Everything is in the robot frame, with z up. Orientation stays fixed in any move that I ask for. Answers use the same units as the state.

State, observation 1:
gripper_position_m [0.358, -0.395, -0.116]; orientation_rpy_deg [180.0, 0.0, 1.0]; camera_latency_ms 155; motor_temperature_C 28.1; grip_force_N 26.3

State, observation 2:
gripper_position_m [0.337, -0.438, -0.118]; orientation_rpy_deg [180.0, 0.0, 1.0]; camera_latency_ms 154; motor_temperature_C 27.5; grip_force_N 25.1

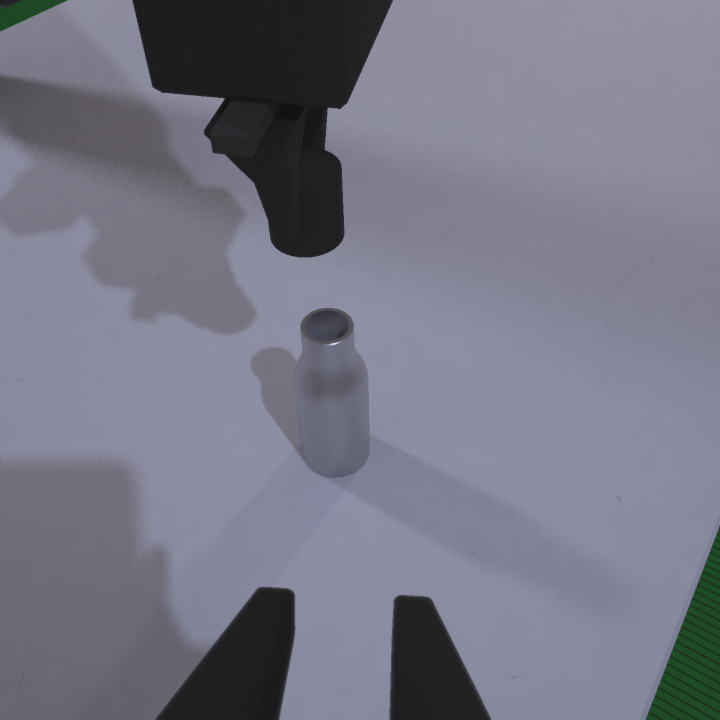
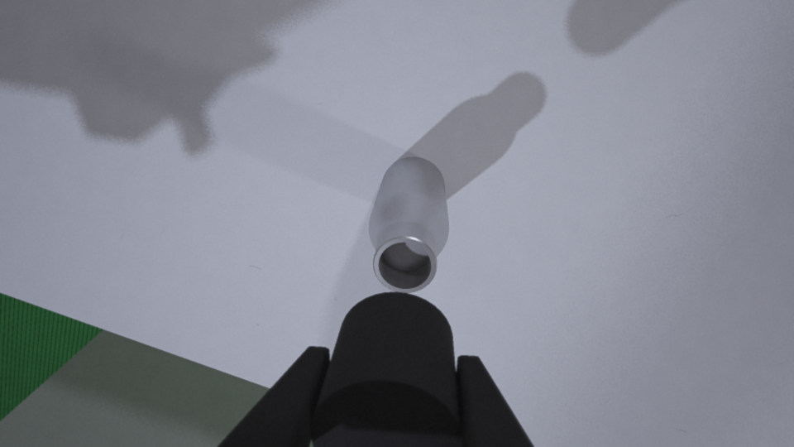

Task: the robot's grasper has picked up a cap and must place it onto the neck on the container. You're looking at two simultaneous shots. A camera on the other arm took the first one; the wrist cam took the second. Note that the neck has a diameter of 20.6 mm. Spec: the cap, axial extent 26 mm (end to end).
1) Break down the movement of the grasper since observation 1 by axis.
[-0.021, -0.043, -0.002]
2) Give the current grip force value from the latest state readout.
25.1 N
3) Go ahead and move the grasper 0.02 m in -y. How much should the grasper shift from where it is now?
[0.000, -0.020, 0.000]
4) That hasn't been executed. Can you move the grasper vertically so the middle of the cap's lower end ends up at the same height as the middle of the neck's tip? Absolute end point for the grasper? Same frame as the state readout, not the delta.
[0.337, -0.438, -0.160]
